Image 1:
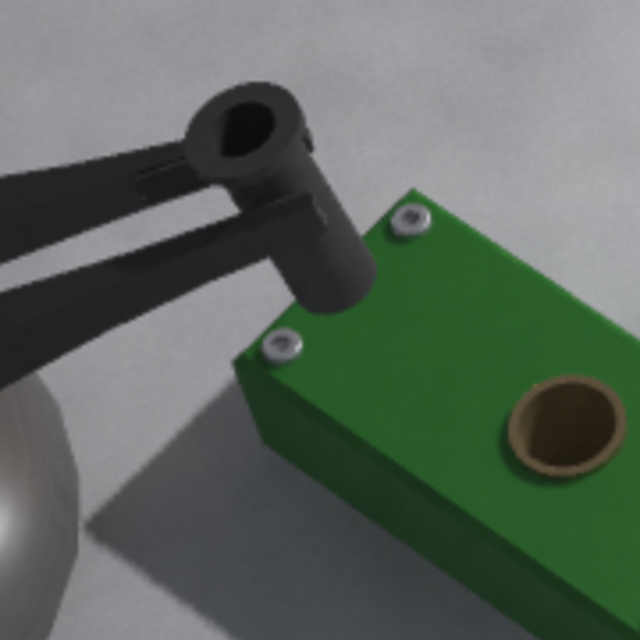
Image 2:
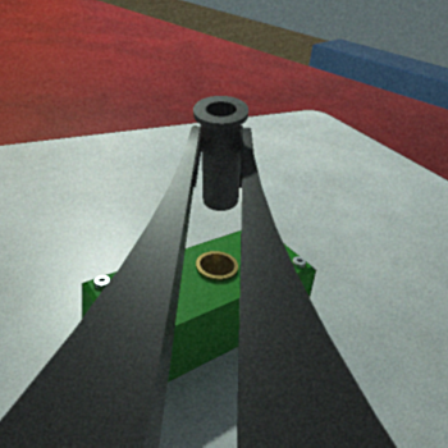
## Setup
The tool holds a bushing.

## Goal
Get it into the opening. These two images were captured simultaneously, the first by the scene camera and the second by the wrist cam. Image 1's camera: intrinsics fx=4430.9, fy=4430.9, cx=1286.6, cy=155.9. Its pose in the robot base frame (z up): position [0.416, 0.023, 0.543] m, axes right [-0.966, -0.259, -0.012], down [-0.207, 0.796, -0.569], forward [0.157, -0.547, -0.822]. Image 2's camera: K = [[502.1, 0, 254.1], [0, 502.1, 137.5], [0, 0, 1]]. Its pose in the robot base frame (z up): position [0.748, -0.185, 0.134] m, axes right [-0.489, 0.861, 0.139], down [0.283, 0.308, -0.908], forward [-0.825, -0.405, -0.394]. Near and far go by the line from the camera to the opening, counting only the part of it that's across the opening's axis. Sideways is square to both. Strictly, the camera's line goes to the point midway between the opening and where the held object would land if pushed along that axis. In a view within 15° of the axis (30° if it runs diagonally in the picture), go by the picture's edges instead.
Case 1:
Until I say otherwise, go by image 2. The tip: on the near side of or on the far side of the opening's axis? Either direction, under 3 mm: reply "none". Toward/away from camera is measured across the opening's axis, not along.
Near side

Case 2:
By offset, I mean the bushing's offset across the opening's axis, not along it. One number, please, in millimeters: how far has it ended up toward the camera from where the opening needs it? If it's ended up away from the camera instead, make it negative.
+24 mm

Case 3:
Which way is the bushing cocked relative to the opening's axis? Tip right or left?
Right

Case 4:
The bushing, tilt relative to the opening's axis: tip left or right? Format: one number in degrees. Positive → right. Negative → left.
+6

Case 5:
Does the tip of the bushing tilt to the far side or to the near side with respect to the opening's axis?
Far side

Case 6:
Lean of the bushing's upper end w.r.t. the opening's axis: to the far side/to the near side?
Near side

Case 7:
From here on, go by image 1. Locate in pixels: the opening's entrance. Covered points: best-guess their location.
[567, 424]

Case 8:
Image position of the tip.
[335, 280]

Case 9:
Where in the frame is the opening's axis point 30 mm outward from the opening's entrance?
[535, 310]

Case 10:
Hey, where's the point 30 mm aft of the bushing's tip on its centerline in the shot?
[250, 143]

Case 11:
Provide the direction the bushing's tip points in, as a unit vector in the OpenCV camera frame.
[0.20, 0.60, 0.77]

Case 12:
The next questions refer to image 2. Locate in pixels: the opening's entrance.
[217, 264]

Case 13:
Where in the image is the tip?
[220, 199]

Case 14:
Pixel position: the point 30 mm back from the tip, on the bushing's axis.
[221, 117]

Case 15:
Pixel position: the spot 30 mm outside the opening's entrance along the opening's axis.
[226, 199]

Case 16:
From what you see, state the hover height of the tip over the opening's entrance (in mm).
44 mm

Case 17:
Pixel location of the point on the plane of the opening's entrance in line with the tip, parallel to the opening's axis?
[206, 307]

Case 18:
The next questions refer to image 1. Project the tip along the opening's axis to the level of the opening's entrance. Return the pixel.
[394, 450]
